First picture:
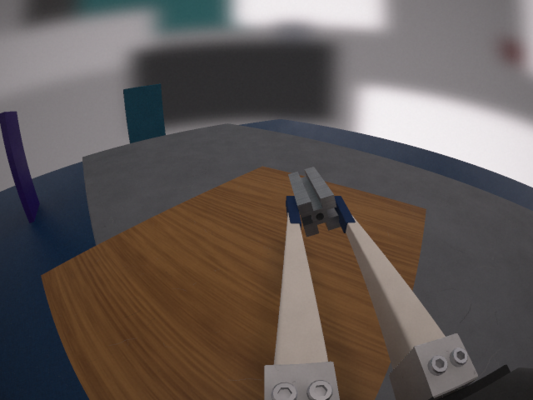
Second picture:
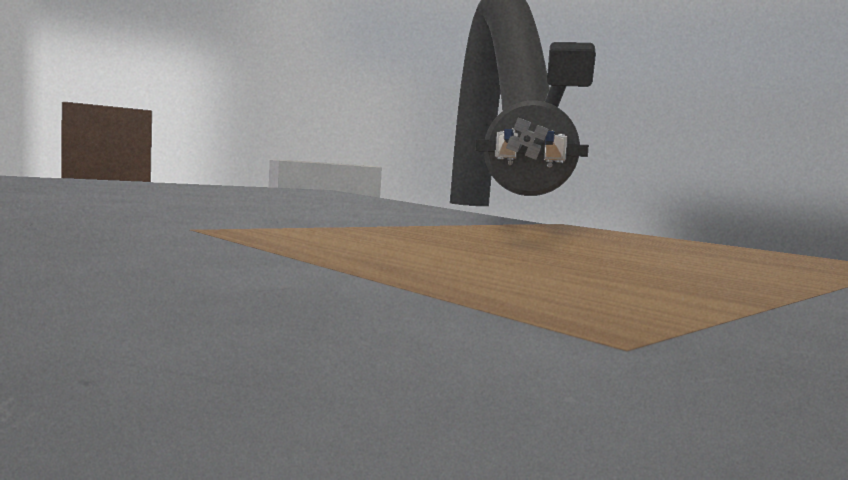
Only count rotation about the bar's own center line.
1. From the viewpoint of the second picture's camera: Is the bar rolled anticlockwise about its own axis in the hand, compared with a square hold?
no
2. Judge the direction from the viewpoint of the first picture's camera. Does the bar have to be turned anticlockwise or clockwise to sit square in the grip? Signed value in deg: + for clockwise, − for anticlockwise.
18
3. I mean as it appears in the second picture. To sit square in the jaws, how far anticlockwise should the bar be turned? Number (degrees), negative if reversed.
18
